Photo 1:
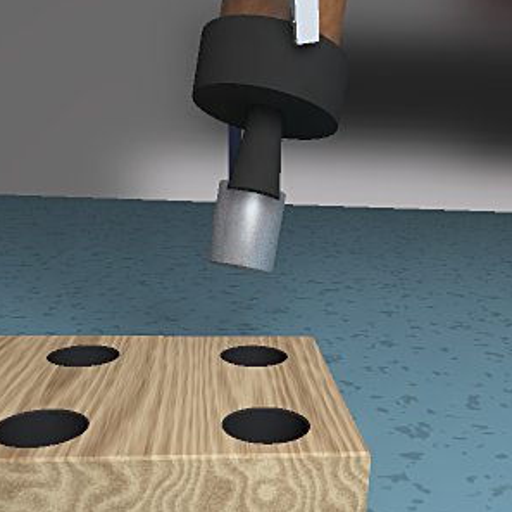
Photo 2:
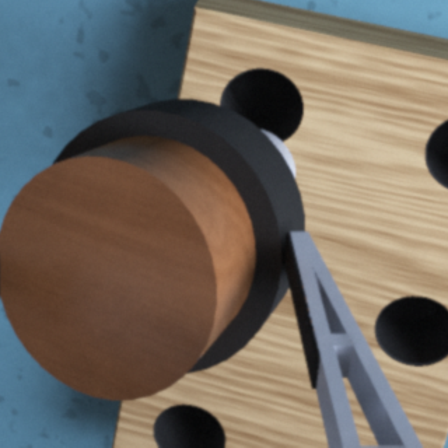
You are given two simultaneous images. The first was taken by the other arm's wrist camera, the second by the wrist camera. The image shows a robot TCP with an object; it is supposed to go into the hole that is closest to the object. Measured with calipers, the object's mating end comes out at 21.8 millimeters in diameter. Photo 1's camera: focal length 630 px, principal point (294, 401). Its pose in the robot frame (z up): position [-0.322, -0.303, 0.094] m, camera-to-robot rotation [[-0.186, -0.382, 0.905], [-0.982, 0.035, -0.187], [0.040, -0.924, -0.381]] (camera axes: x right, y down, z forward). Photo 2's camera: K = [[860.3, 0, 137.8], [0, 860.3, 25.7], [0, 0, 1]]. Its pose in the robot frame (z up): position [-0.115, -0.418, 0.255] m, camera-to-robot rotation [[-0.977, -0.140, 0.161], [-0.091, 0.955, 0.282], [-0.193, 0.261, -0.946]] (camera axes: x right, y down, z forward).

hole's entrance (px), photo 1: (253, 355)
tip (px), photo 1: (239, 267)
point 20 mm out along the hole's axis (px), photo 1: (254, 299)
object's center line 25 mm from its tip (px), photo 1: (252, 190)
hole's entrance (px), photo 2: (261, 107)
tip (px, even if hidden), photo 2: (253, 170)
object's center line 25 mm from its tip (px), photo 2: (223, 191)
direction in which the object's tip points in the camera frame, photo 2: [0.39, -0.04, 0.92]
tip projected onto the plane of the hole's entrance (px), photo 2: (260, 125)
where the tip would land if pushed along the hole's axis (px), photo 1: (239, 356)
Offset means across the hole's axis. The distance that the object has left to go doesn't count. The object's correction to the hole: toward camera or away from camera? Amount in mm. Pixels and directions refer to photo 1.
Away from camera, 1.1 mm.
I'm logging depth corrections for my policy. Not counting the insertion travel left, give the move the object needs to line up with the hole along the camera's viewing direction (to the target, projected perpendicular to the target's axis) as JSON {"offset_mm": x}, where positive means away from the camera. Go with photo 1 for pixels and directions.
{"offset_mm": 1.1}
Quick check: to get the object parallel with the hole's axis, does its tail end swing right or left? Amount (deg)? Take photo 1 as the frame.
9.2° left
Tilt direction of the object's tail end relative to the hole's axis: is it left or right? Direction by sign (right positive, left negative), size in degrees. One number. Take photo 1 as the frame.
9.2
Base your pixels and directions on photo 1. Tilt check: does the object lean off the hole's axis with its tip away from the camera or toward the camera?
toward
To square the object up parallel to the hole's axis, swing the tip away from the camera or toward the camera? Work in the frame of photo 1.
away
